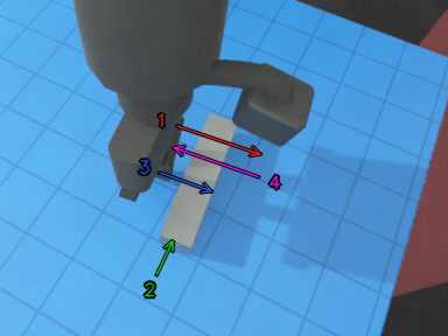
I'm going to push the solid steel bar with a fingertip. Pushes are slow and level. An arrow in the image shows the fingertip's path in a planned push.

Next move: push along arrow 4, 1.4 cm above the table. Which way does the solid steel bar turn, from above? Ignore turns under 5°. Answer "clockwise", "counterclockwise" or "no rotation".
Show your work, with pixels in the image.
The push goes from (258, 177) to (174, 147).
In the image, it goes mostly left.
The center of mass is at (200, 181).
The push's line passes above the center of mass.
Pushing left, above the center of mass, turns it counterclockwise.
Answer: counterclockwise
